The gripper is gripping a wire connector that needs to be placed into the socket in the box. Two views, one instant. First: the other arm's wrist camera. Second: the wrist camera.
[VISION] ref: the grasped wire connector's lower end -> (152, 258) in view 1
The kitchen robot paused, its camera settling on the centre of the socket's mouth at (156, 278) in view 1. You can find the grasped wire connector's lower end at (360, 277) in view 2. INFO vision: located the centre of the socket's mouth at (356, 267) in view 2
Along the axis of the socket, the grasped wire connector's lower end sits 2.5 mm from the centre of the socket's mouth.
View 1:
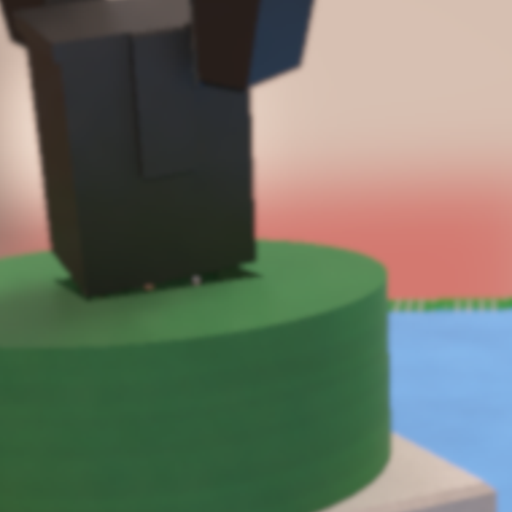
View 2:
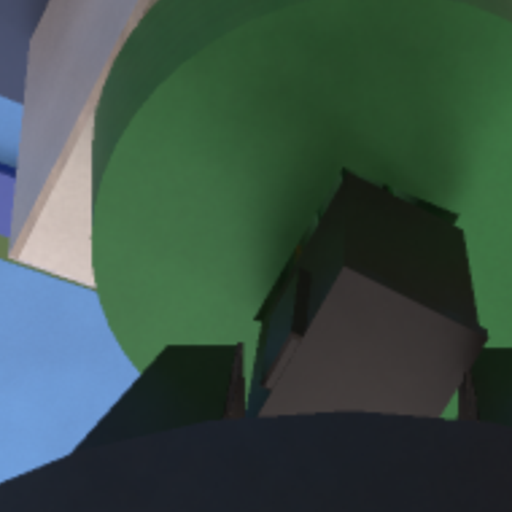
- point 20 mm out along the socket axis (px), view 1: (142, 107)
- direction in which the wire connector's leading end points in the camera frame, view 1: [0.04, 0.85, 0.52]
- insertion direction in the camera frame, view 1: [0.06, 0.95, 0.30]
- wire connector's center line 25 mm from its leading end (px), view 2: (358, 381)
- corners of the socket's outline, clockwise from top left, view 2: (343, 166), (460, 214), (367, 360), (252, 319)
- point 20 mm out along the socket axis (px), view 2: (387, 374)
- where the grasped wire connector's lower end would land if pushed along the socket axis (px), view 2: (357, 265)
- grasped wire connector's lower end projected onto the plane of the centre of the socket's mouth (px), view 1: (153, 278)
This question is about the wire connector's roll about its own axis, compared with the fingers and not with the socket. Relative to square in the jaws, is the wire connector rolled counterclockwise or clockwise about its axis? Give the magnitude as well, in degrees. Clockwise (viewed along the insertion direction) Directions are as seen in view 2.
clockwise, 28 deg
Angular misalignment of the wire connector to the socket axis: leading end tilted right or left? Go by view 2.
right
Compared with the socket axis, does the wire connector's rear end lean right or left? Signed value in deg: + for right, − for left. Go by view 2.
-7
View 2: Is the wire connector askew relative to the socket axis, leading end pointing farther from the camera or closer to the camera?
farther
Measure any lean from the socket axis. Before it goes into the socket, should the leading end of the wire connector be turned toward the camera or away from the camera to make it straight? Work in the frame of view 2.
toward
